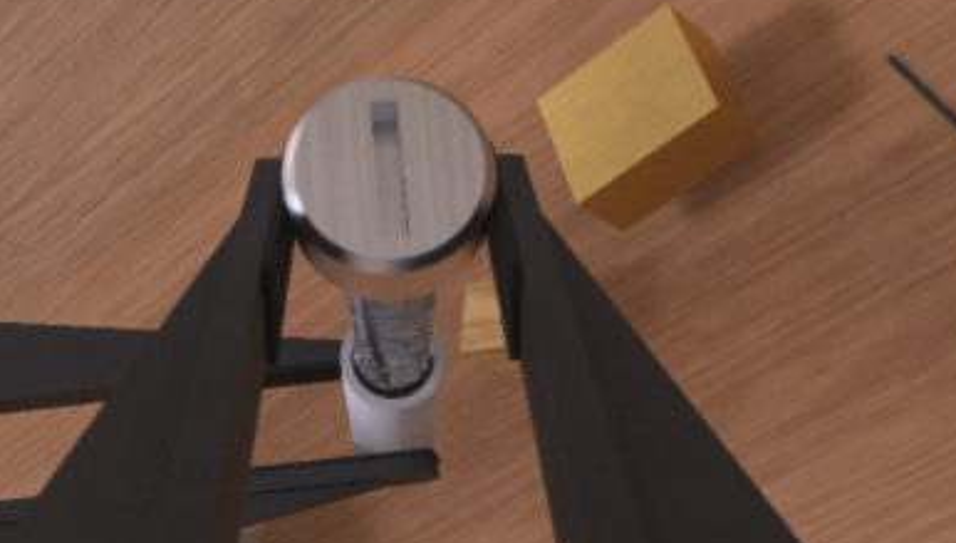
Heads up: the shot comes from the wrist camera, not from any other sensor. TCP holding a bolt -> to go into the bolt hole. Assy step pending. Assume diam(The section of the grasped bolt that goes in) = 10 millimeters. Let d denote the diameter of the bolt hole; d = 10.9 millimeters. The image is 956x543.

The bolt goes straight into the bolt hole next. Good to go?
Yes. It's lined up and straight, so slide it straight in.
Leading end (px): [392, 352]
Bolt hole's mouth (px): [392, 357]
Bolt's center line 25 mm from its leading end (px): [391, 295]
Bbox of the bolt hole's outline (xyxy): [350, 316, 434, 398]
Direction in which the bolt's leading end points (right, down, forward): [0.02, 0.42, 0.91]
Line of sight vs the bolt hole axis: 15 degrees
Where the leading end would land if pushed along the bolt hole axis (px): [392, 355]
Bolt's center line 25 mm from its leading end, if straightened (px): [391, 295]
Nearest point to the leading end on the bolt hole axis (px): [392, 354]
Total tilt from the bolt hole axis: 0 degrees
